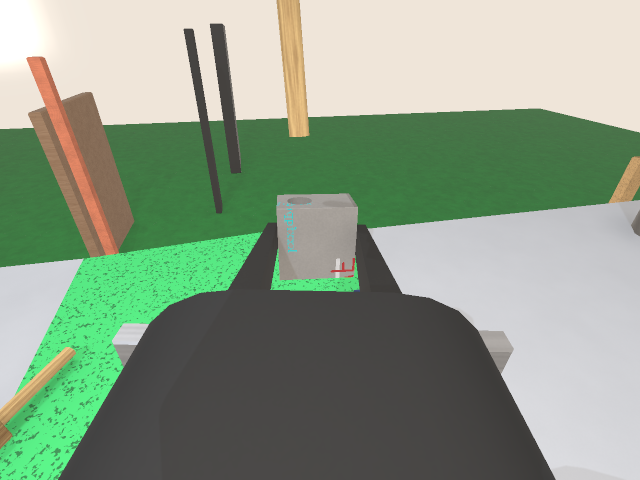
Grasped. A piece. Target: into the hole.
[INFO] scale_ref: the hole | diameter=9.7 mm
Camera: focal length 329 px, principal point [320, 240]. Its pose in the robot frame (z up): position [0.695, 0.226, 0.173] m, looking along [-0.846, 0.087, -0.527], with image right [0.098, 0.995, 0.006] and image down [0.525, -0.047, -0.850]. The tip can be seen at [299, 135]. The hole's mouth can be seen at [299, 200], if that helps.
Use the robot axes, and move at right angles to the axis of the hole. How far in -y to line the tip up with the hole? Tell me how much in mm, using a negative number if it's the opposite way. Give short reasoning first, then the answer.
Move right ≈ -0.3 mm, along [0.04, 1.00, -0.01]
Move away from the camera ≈ -1.5 mm, along [-0.99, 0.04, -0.14]
y: -0.3 × 1.0 + -1.5 × 0.04 = -0.4 mm
Answer: +0.4
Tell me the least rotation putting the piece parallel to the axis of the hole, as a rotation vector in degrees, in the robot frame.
[-4, 1, -1]
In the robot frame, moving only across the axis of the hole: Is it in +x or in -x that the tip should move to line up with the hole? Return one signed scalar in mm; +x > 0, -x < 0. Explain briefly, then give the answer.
Move right ≈ -0.3 mm, along [0.04, 1.00, -0.01]
Move away from the camera ≈ -1.5 mm, along [-0.99, 0.04, -0.14]
x: -0.3 × 0.04 + -1.5 × -0.99 = 1.5 mm
Answer: +1.5
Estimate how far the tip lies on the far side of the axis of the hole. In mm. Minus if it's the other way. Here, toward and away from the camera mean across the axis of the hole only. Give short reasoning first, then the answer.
Tip at [299, 135], hole at [299, 200]
Gap along the axis ≈ 23.8 mm
Pushed straight in, it lands at [300, 199]
Its miss has a component of 1.2 px away from the camera
Scale that way ≈ 0.76 px/mm
Offset = 1.2 / 0.76 = 1.6 mm
Answer: +1.6
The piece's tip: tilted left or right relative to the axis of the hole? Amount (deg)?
Right, 4 deg
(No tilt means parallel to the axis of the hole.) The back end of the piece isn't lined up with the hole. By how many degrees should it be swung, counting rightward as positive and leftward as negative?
+4°
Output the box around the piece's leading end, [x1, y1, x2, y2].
[289, 134, 309, 137]
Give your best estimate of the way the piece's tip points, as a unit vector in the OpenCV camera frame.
[0.06, 0.92, 0.39]
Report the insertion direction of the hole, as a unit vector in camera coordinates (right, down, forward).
[-0.01, 0.91, 0.41]
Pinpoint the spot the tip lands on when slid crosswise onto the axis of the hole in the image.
[298, 136]
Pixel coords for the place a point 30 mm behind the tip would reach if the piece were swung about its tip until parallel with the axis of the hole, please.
[298, 39]
